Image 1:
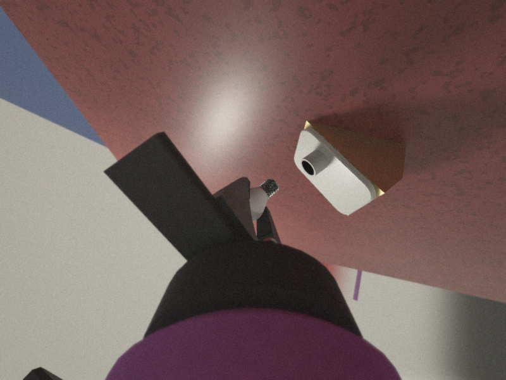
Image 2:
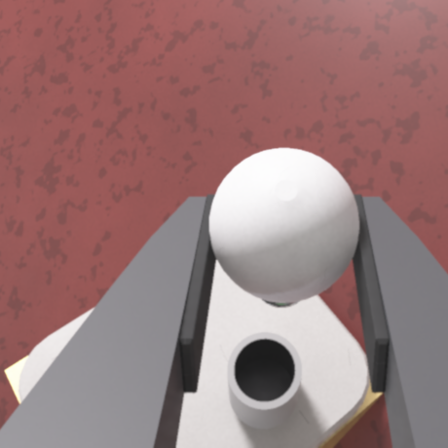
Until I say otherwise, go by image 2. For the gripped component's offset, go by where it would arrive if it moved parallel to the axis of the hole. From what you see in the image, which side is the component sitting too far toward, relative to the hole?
The right
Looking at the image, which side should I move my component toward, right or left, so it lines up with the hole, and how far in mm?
Left, 3 mm
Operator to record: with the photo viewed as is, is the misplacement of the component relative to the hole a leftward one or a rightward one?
Rightward
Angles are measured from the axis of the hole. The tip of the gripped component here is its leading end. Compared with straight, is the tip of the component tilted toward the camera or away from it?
The tip is tilted 8° away from the camera.
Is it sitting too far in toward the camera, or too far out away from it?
Too far out away from it
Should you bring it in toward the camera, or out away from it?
In toward the camera
